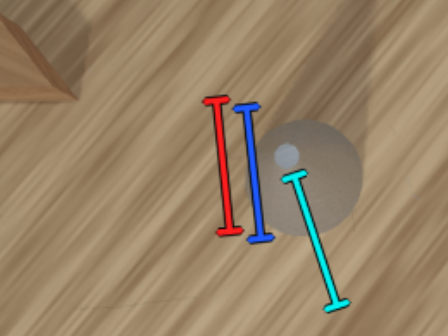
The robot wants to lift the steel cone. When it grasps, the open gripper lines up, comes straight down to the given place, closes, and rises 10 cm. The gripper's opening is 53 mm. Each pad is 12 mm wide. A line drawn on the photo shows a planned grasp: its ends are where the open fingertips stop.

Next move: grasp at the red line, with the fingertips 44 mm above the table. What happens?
The fingers miss it, and close on air.
